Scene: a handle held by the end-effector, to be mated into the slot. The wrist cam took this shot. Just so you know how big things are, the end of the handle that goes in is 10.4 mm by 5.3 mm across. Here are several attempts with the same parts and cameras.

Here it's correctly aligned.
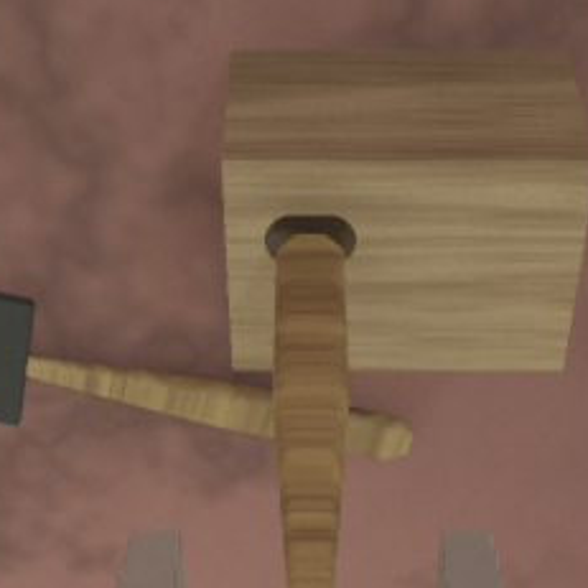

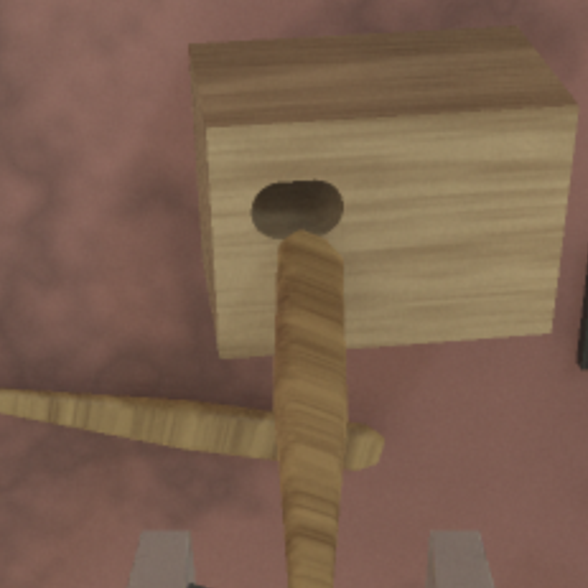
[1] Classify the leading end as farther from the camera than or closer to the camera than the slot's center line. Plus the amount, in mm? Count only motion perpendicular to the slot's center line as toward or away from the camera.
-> Farther, 5.6 mm

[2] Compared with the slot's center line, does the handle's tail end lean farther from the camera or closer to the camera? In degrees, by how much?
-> Farther, 4°

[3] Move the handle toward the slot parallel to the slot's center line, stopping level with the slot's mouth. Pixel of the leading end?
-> x=310, y=241

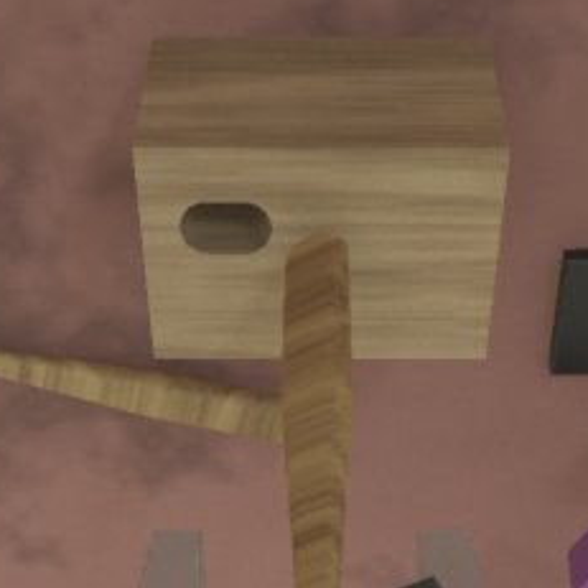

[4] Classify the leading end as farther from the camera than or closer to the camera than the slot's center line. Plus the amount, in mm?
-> Farther, 0.9 mm

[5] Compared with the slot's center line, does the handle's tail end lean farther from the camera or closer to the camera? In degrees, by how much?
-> 0°

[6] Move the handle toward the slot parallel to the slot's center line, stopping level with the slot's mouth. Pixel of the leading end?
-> x=316, y=237

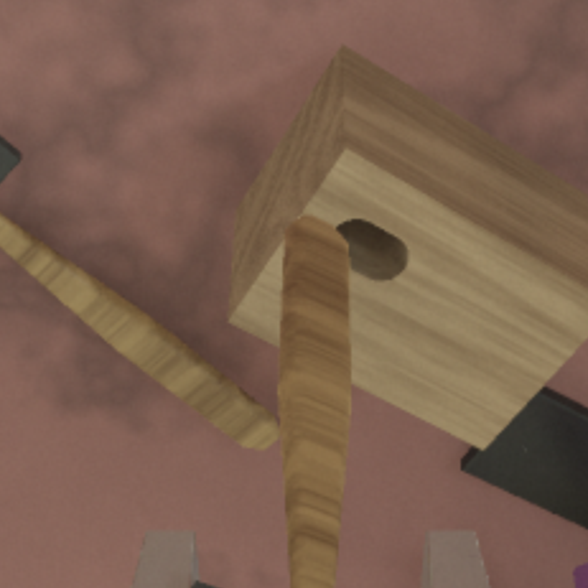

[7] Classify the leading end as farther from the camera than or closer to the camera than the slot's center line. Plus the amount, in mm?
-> Closer, 12.7 mm

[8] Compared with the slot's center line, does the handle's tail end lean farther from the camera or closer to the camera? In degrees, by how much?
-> Farther, 2°

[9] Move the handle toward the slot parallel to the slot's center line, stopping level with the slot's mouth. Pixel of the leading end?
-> x=316, y=182

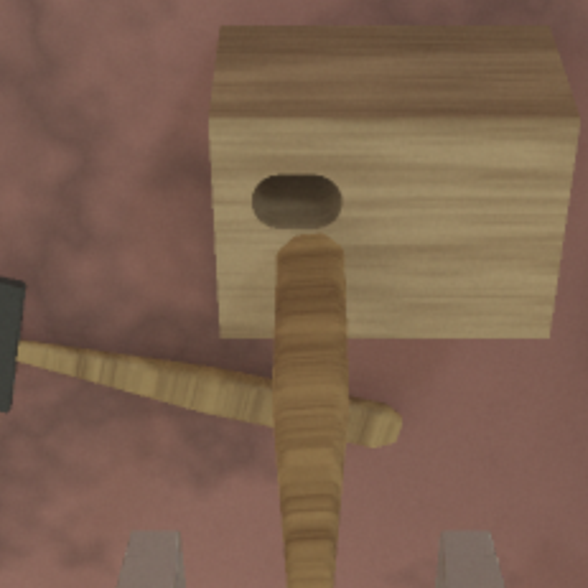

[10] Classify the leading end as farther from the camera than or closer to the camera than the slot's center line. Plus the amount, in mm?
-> Farther, 3.4 mm

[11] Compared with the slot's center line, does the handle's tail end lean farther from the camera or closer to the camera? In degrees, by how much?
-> Farther, 3°

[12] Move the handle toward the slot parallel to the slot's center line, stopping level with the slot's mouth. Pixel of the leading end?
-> x=310, y=222

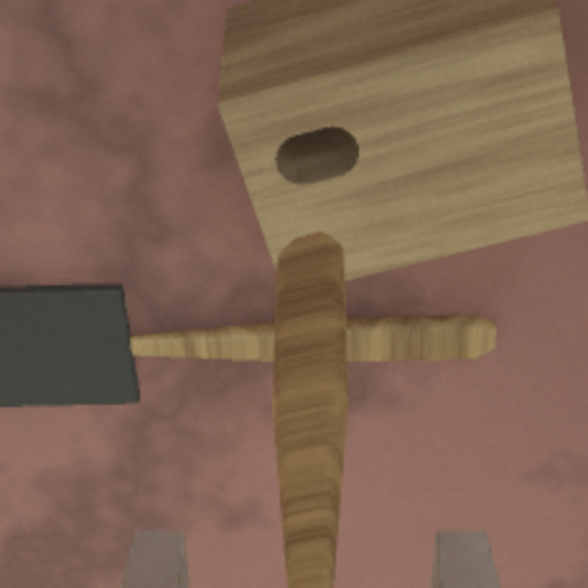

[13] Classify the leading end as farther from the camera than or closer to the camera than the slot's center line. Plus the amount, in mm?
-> Farther, 0.3 mm

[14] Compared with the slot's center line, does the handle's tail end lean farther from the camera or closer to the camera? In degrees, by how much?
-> 0°

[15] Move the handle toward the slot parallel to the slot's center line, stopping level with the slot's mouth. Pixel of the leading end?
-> x=310, y=157

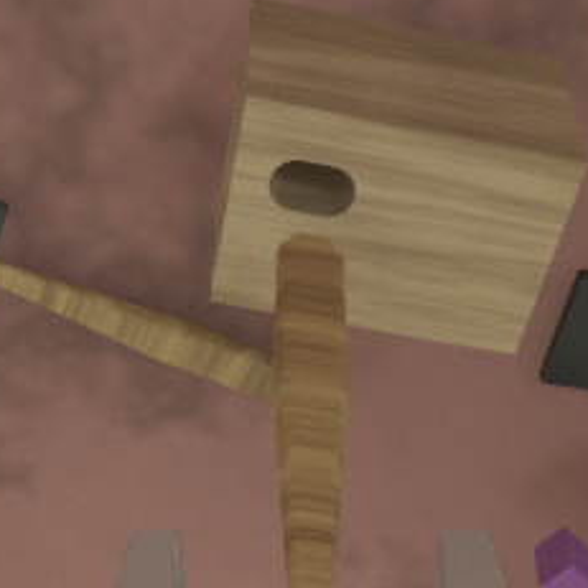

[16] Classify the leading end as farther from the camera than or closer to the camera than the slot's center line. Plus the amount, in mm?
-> 0.0 mm

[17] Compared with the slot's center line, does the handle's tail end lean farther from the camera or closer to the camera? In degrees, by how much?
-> 0°

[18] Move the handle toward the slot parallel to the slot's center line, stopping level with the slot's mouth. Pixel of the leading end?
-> x=310, y=189

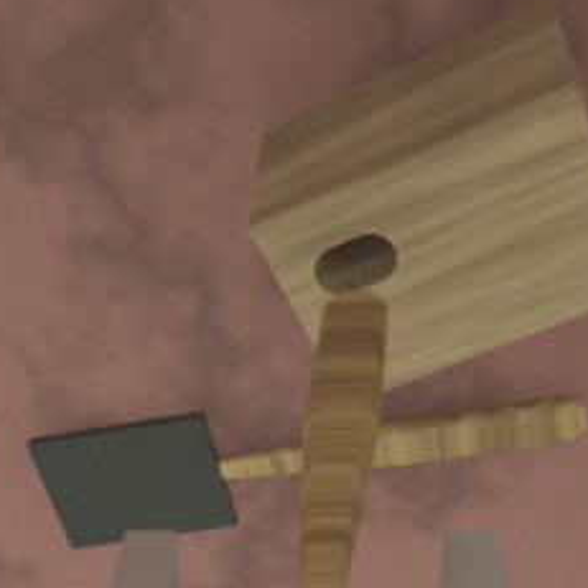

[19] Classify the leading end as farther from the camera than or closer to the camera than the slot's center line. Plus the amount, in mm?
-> Closer, 0.2 mm

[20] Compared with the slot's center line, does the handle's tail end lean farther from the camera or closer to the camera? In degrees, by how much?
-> Closer, 4°

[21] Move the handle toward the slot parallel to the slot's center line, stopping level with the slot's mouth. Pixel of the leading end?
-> x=357, y=264
